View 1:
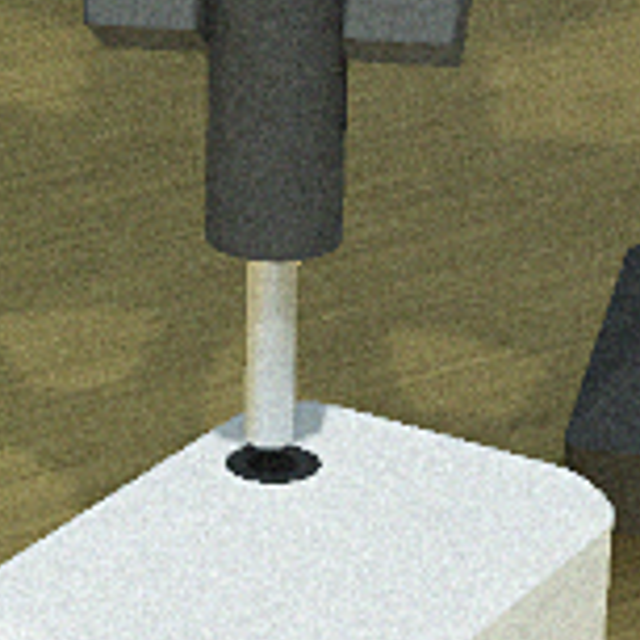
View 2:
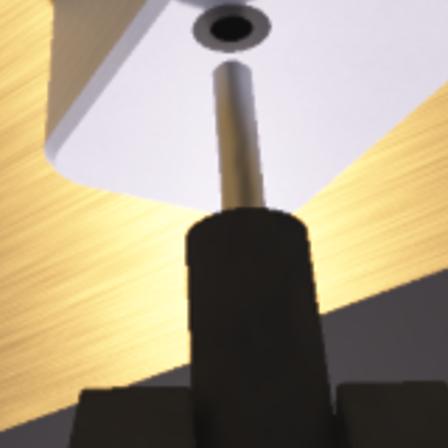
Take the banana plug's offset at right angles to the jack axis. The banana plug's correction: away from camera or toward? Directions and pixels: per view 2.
Toward the camera.

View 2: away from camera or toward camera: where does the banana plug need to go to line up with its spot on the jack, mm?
toward camera, 2.6 mm

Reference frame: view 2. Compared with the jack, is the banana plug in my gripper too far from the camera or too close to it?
It's too far from the camera.
